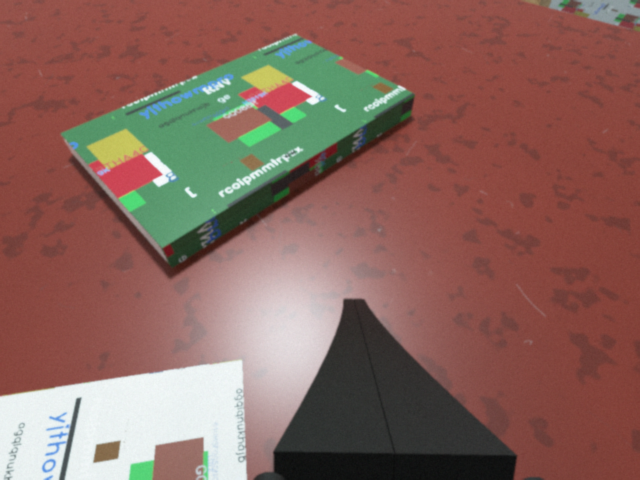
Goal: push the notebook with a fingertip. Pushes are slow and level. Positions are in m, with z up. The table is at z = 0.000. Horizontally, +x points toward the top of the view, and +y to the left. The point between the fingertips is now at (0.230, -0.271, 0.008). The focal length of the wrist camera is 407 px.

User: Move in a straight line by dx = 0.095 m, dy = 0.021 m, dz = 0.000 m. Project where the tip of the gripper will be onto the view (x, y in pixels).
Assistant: (300, 139)

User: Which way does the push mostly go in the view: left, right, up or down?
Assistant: up

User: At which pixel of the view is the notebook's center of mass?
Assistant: (248, 123)

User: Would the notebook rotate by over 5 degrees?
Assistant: Yes

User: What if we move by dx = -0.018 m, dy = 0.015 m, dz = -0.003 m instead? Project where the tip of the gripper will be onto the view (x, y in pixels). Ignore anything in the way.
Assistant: (311, 358)

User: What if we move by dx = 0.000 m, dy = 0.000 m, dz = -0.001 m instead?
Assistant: (353, 307)

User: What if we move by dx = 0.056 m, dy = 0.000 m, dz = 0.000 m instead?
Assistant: (346, 194)
